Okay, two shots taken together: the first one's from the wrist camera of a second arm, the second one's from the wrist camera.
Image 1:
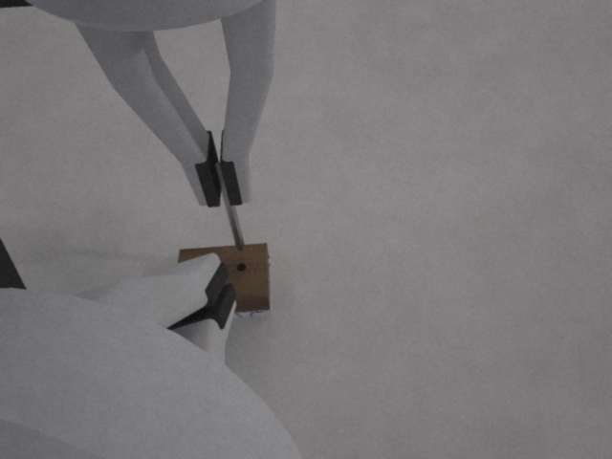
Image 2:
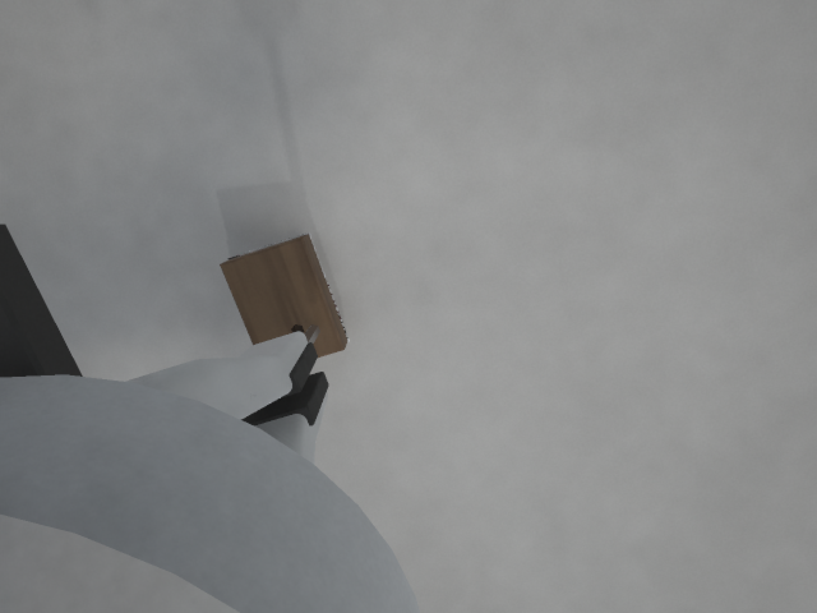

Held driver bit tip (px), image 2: (314, 329)
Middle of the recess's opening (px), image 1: (241, 267)
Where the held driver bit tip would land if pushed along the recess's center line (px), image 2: (317, 325)
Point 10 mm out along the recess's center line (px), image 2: (292, 337)
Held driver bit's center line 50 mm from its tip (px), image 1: (225, 186)
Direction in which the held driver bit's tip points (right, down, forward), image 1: [0.02, 0.59, 0.80]
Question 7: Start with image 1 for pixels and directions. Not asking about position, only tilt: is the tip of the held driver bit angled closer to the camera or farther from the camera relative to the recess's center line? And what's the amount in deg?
0°
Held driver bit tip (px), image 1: (240, 248)
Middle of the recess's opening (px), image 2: (297, 330)
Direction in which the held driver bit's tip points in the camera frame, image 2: [0.00, -0.25, 0.97]
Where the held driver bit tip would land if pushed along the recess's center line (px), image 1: (242, 254)
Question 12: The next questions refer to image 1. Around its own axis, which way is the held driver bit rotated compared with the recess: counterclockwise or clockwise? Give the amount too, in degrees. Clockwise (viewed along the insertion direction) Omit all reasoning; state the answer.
0°
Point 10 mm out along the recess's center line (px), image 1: (238, 257)
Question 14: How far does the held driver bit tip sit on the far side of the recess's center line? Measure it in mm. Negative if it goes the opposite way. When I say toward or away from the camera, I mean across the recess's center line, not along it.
8
